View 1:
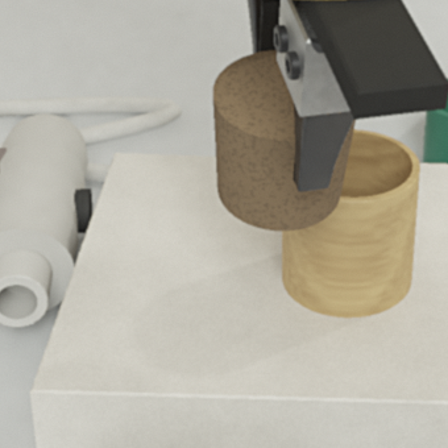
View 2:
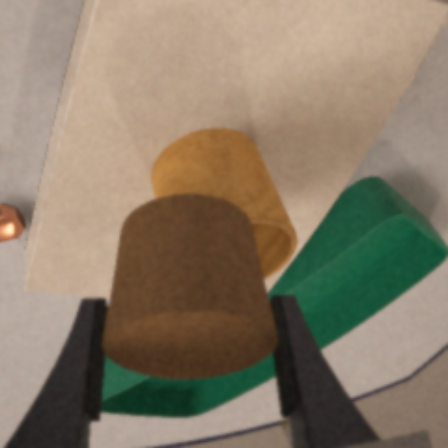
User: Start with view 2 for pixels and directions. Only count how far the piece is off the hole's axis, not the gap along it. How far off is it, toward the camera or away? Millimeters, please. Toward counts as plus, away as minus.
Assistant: +24 mm

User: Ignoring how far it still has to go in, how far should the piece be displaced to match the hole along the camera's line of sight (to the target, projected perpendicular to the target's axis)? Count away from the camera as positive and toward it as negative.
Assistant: +24 mm

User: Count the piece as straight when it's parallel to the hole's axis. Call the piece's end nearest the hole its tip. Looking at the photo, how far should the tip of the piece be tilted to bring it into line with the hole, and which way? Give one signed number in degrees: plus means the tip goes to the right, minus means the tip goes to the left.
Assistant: -10°

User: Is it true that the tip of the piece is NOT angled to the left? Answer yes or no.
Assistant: yes

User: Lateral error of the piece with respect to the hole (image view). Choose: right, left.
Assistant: Left
